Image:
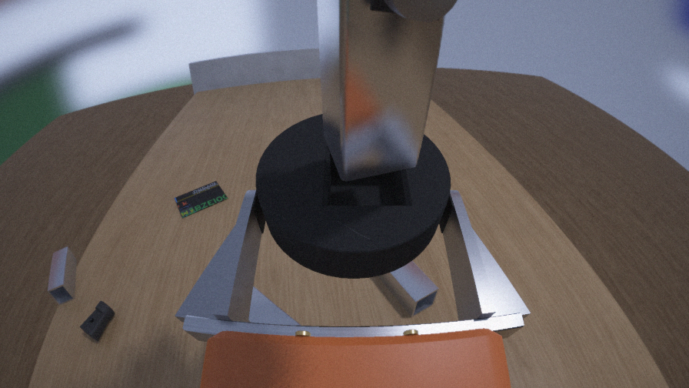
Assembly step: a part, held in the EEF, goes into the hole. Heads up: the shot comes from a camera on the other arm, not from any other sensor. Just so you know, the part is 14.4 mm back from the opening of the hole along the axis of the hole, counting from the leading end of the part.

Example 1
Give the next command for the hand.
Roll the part 16° clockwise, as seen from its tail end. Then slide it straight in.

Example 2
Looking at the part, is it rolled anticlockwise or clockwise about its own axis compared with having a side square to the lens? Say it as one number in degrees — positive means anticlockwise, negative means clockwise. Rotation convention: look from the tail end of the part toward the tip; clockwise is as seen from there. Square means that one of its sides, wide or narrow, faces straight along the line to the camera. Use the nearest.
22

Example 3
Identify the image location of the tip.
(368, 147)

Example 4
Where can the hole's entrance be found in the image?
(365, 173)

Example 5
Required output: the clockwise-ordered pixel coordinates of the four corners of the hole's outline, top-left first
(329, 149), (397, 149), (407, 202), (327, 202)

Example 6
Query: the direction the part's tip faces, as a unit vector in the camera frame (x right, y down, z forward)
[0.00, 0.65, 0.76]

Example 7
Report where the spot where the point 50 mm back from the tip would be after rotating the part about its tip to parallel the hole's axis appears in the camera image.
(376, 23)

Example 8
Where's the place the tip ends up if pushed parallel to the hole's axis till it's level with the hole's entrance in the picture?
(366, 173)
